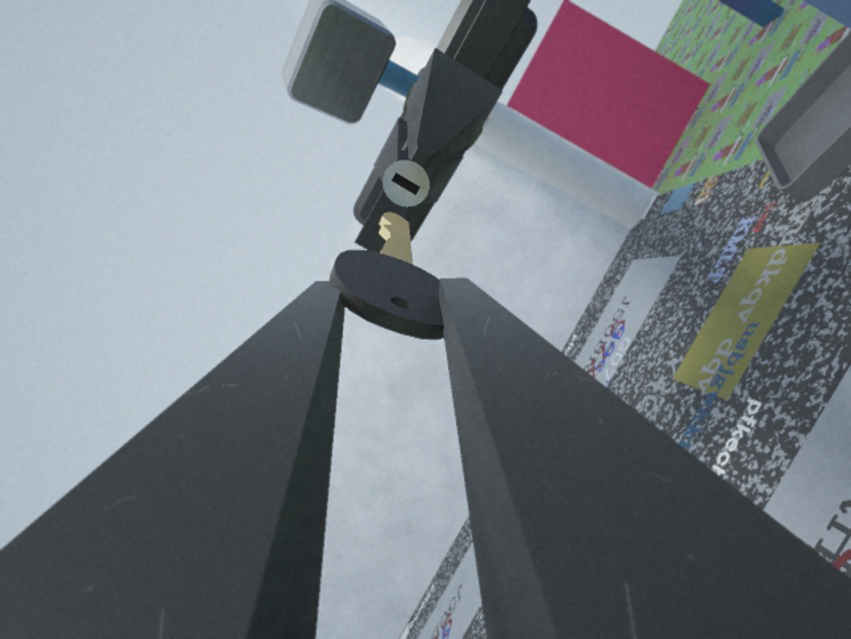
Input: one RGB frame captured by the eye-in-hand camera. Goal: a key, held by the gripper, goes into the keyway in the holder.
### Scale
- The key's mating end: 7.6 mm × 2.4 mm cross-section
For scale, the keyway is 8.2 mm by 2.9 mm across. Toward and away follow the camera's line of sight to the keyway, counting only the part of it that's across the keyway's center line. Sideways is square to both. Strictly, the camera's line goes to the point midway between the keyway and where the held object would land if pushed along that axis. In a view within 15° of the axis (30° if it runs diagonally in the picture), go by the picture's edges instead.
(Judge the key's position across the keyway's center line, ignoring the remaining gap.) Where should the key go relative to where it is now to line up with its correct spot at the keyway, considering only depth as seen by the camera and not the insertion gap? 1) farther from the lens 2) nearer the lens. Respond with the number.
2
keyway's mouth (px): (405, 183)
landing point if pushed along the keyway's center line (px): (401, 202)
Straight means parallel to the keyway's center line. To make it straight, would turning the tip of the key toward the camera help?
Yes
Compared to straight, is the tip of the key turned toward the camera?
No
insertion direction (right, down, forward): [0.15, -0.52, 0.84]
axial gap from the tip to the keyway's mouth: 11.7 mm
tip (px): (393, 217)
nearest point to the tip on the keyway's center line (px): (398, 197)
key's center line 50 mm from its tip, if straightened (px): (344, 310)
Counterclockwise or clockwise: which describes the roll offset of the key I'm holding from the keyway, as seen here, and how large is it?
Counterclockwise, 7°.
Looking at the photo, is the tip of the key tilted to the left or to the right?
To the left.
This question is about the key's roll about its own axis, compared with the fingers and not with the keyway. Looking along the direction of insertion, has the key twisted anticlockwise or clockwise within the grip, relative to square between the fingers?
clockwise
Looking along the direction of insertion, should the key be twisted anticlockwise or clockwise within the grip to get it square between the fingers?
anticlockwise
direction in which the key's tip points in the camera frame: [-0.06, -0.48, 0.88]
